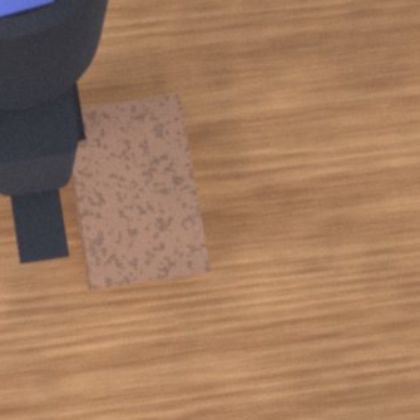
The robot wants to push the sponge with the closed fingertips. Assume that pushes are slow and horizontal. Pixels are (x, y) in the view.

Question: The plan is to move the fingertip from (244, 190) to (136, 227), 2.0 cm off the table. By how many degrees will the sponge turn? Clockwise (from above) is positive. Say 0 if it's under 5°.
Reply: 30

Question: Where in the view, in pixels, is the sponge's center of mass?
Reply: (132, 194)
